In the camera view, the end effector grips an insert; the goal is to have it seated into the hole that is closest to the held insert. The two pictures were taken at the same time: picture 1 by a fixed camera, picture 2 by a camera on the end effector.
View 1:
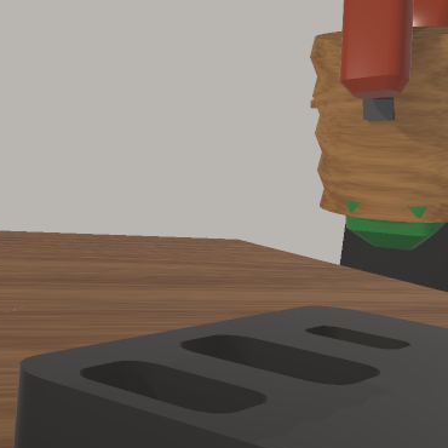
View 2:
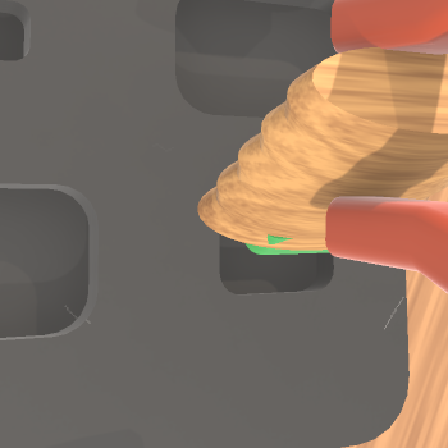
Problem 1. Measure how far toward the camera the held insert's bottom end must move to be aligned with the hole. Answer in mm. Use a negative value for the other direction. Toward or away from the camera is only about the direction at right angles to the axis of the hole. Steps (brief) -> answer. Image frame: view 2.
View 2: tip at [287, 229], hole at [278, 253]
View 1: tip at [396, 243], hole at [357, 337]
Let g be the gap along the axis, d the offset away from view 2's camera, and s the offset downward in view 2
s ≈ -3.5 mm
In view 2 it looks 1.6 mm out along the axis: 0.36 g + 0.93 d + 0.03 s = 1.6
In view 1 it looks 19.2 mm out along the axis: 0.98 g + 0.05 d + 0.17 s = 19.2
Solving: g = 20.5 mm, d = -6.1 mm
Answer: -6.1

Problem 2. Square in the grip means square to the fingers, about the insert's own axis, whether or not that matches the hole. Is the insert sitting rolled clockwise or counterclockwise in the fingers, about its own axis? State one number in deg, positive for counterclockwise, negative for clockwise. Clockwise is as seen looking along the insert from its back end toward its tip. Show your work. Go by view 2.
Across its tip, its midline runs from [285, 213] to [290, 245]
Square in the fingers, that would run from [285, 213] to [290, 245]
So it's rolled about 0°
Answer: 0

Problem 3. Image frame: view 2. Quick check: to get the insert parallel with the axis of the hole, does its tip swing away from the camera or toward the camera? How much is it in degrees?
4° away

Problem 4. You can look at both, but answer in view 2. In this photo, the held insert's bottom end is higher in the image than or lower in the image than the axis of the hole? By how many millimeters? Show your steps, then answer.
Tip at [287, 229], hole at [278, 253]
Gap along the axis ≈ 20.5 mm
Pushed straight in, it lands at [240, 236]
Its miss has a component of 21.2 px up in the image
Scale that way ≈ 6.12 px/mm
Offset = 21.2 / 6.12 = 3.5 mm
Answer: 3.5 mm higher

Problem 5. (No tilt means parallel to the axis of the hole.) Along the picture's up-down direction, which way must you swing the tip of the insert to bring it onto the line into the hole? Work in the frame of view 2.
Upward

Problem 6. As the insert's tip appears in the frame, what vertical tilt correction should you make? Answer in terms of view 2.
Tip tilted up
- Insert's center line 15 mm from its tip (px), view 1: [394, 170]
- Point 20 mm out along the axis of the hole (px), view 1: [370, 240]
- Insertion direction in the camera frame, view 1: [-0.09, 0.98, 0.17]
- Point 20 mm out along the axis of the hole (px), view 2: [328, 248]
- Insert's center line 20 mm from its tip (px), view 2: [348, 170]
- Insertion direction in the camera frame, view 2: [-0.52, 0.14, 0.85]
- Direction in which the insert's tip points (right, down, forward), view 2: [-0.51, 0.45, 0.73]
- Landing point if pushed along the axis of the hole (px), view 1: [381, 345]

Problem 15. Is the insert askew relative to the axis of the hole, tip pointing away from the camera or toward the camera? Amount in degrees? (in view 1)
17° away

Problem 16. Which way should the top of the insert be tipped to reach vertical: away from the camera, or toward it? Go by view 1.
away

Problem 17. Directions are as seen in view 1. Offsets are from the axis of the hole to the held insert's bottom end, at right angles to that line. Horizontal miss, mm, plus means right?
5.0 mm

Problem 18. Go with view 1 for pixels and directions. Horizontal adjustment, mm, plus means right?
-5.0 mm
